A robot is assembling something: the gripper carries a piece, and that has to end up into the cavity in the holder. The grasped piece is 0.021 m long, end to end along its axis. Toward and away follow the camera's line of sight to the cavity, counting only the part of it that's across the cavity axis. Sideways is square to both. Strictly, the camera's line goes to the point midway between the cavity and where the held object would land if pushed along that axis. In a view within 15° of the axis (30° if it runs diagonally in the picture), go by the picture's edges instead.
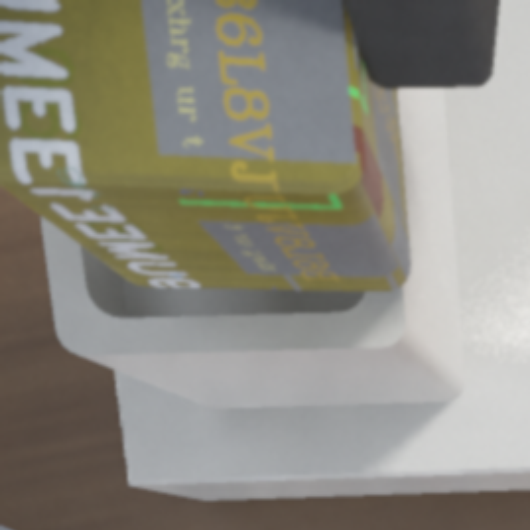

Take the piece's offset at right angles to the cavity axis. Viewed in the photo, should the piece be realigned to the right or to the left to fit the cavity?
Left

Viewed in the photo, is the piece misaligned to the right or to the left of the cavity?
Right

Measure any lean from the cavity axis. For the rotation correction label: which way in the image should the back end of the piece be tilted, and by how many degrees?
Left, 6°

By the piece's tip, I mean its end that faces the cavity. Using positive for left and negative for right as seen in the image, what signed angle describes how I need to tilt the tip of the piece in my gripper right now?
-6°
